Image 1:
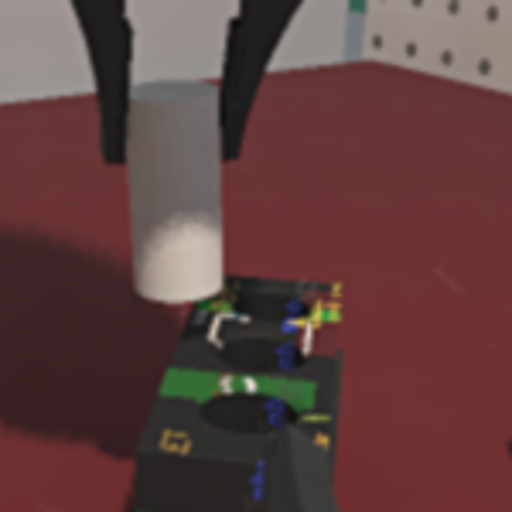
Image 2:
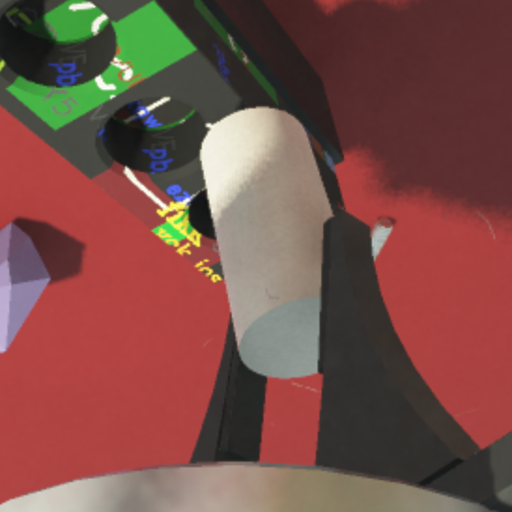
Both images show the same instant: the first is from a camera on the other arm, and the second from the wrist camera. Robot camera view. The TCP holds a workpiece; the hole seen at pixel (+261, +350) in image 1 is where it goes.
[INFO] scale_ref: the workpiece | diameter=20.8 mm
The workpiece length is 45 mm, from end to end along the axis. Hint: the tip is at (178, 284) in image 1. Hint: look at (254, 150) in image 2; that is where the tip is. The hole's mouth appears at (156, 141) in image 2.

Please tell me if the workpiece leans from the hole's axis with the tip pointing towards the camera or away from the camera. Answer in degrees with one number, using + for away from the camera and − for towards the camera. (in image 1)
1

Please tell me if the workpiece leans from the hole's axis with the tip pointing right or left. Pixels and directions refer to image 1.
Right

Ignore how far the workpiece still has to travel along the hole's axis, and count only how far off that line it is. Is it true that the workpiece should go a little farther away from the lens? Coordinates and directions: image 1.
No

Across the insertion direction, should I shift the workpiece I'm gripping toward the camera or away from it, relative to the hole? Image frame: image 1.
I should shift it toward the camera.
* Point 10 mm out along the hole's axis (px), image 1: (264, 311)
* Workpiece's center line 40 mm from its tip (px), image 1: (171, 114)
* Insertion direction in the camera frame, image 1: [-0.04, 0.88, 0.48]
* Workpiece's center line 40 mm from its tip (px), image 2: (297, 313)
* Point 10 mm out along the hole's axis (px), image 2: (159, 176)
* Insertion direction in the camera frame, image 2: [-0.17, -0.73, 0.66]
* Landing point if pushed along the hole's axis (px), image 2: (245, 100)
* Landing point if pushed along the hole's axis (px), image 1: (177, 339)
